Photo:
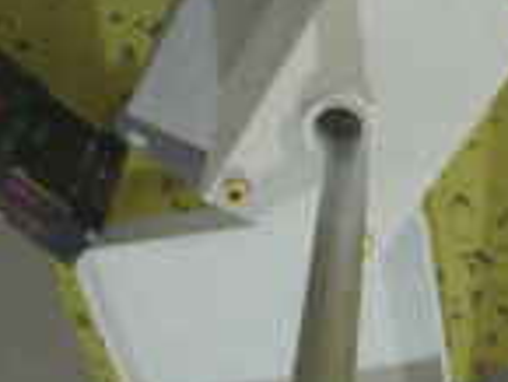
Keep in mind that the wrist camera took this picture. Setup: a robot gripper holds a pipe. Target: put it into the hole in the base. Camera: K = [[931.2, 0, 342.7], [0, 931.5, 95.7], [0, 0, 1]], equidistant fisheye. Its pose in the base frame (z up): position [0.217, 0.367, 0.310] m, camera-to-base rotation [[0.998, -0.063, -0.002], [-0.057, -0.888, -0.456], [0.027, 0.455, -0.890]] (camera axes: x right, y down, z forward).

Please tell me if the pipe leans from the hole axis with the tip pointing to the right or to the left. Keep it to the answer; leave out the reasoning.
right
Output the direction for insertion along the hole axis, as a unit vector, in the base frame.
[0.00, 0.00, -1.00]
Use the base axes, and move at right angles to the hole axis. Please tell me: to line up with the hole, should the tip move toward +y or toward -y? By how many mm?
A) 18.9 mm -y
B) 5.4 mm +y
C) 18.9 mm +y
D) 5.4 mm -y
B
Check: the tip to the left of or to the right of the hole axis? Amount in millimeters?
right, 1.7 mm
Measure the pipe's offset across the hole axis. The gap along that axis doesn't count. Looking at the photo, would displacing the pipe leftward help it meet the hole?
Yes
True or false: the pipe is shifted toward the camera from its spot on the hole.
False
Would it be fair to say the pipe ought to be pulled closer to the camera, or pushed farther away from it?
pulled
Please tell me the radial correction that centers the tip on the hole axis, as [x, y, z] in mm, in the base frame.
[-1.7, 5.4, 0.0]
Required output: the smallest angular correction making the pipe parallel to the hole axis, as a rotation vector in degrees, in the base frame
[3, 5, 0]
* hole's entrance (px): [337, 129]
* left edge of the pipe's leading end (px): [326, 158]
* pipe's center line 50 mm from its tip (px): [330, 322]
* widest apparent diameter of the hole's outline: 49 px
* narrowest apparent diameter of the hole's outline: 43 px
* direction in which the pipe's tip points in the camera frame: [0.06, -0.41, 0.91]
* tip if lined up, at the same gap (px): [337, 134]
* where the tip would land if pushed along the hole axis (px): [347, 153]
